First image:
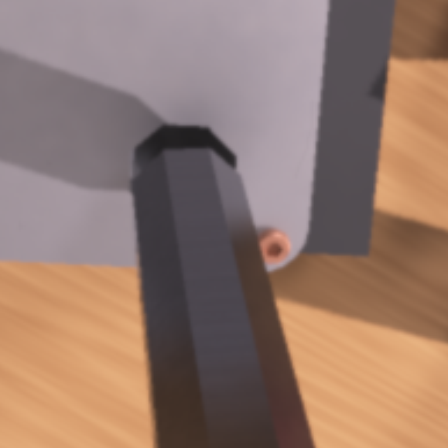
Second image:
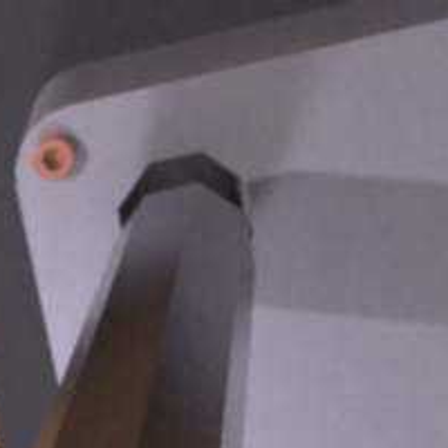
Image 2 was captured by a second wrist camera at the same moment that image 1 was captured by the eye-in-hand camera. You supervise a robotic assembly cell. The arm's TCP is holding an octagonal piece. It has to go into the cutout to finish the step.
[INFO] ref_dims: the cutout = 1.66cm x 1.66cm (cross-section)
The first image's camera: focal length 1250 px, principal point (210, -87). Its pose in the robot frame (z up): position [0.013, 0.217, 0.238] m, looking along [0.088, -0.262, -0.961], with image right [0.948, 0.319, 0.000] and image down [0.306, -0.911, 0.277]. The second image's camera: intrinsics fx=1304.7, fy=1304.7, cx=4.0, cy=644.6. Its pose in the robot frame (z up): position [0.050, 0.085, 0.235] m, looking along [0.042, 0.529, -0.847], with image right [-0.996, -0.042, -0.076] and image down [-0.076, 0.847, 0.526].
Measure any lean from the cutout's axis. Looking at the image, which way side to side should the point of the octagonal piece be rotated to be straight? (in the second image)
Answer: Left

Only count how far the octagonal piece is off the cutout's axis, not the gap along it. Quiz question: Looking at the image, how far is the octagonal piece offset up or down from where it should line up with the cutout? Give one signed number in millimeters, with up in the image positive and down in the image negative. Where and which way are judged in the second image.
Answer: -1 mm

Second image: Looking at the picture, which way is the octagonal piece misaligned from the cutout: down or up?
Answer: Down

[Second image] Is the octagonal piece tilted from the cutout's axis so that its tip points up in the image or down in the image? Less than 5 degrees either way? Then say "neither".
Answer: neither

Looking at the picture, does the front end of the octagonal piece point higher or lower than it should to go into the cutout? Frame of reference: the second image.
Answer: higher

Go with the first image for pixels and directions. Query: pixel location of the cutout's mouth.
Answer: (182, 173)

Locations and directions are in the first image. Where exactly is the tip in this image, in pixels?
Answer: (186, 198)

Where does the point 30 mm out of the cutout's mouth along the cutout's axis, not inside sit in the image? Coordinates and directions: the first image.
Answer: (178, 280)

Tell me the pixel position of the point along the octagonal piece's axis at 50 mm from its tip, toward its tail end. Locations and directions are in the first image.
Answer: (227, 423)

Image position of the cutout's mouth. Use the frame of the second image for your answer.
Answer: (185, 223)

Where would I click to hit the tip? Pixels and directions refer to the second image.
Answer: (184, 255)

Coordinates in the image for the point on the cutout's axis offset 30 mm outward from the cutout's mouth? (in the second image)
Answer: (196, 291)

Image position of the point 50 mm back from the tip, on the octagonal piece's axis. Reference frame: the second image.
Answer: (148, 415)

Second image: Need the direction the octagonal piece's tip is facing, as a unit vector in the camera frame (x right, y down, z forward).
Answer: [0.18, -0.54, 0.82]

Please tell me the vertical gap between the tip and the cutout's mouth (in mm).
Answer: 10 mm

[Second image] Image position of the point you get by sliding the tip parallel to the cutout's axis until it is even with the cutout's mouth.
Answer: (181, 233)

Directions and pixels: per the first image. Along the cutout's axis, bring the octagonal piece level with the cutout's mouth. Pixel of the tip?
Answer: (187, 166)
